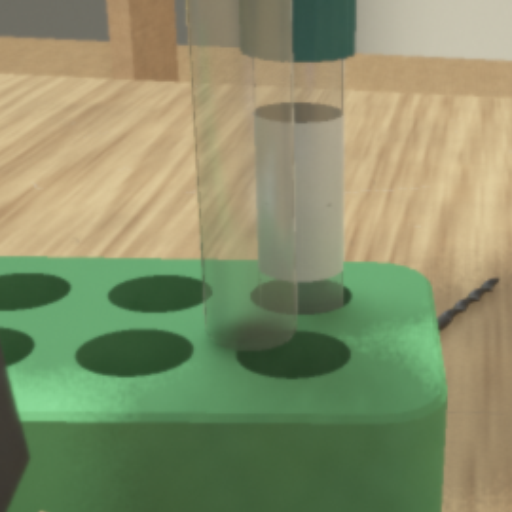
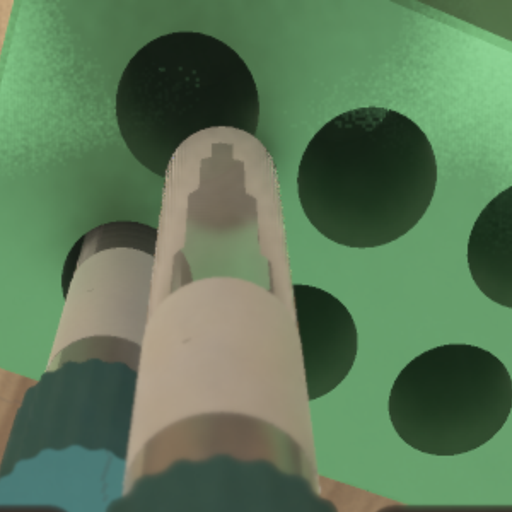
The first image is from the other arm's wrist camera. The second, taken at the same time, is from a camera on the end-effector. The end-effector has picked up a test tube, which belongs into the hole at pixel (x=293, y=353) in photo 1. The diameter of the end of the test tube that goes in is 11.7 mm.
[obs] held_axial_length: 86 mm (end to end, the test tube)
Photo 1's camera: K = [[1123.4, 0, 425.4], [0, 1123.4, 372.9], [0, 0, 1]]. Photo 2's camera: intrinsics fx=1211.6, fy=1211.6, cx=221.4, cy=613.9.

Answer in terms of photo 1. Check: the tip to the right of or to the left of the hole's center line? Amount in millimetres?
5 mm left

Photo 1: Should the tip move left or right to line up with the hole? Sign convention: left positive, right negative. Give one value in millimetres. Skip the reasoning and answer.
-5

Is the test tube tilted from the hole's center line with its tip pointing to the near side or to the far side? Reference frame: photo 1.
far side

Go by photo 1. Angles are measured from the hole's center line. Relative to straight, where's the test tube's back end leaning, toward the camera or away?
It's leaning toward the camera.

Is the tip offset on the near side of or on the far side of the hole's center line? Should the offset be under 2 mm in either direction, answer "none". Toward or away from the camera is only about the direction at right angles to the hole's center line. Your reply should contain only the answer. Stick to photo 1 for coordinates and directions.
far side

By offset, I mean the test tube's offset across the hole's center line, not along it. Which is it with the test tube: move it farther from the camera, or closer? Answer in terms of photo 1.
Move it closer to the camera, 6 mm.
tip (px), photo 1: (251, 333)
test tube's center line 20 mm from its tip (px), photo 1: (246, 183)
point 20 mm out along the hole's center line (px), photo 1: (291, 198)
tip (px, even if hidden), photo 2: (221, 183)
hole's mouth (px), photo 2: (187, 109)
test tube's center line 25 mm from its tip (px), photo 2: (221, 269)
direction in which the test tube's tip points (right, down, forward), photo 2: [0.00, -0.58, 0.81]
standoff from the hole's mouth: 0 mm
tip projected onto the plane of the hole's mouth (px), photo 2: (221, 182)
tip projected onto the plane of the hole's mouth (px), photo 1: (251, 335)

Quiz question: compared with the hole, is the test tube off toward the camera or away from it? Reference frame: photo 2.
Away from it

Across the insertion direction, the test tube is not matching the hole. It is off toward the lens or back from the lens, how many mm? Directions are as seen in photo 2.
Back from the lens, 7 mm.

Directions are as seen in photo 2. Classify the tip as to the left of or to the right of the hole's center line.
right

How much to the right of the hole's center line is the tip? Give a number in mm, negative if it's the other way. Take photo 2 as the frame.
4
